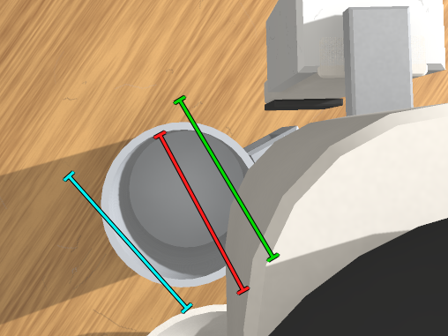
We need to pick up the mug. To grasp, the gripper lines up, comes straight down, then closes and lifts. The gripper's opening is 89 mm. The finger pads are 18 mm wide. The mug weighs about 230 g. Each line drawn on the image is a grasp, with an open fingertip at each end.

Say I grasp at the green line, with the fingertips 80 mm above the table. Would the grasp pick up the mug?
Yes
